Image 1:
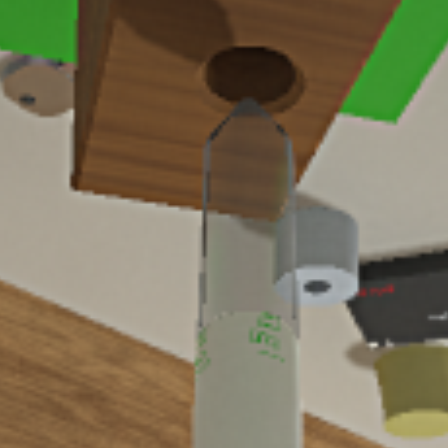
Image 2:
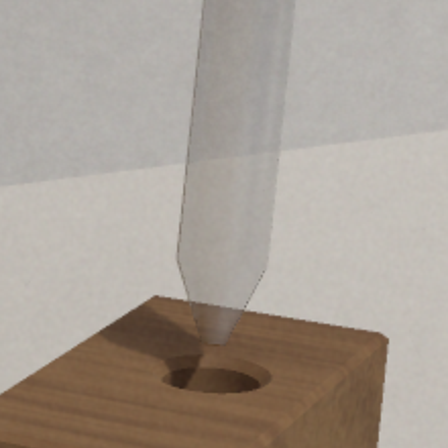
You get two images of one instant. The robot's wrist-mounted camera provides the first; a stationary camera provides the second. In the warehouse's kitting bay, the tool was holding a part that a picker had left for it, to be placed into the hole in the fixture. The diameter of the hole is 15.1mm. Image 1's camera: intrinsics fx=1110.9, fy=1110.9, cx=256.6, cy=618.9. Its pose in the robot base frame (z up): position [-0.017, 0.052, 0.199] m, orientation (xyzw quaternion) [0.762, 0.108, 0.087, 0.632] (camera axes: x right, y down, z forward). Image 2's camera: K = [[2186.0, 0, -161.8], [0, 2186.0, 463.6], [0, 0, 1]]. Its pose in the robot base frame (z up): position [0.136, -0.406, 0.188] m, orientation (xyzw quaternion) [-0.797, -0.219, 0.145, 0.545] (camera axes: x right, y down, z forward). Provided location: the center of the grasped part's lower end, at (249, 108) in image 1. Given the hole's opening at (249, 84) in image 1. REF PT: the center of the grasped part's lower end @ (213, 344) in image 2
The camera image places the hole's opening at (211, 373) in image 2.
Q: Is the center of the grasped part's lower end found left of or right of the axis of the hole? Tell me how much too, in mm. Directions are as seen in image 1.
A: 0 mm
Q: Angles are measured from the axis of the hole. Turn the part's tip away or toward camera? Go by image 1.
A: toward
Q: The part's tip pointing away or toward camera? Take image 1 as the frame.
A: away
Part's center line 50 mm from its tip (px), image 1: (247, 321)
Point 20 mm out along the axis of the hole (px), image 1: (249, 195)
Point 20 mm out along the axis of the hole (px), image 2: (220, 247)
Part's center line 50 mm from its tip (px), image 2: (247, 18)
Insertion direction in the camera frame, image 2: [-0.01, 0.93, 0.36]
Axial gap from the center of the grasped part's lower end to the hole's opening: 5 mm
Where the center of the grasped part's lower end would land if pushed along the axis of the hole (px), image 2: (211, 373)
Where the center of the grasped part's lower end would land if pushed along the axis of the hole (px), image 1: (249, 83)
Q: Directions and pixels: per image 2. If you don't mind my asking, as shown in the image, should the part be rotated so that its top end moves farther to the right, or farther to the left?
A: Its top end should move 1.7° farther to the left.
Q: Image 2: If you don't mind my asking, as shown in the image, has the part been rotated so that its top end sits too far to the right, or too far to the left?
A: Its top end sits 1.7° too far to the right.
